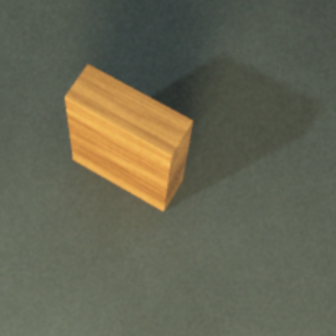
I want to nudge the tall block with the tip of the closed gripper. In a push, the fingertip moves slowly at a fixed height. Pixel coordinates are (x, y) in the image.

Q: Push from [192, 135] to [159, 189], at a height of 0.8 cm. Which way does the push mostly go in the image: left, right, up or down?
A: down

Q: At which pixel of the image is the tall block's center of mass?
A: [127, 142]

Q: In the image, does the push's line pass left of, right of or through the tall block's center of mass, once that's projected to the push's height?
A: Right of it

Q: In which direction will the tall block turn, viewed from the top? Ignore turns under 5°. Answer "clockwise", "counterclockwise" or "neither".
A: clockwise
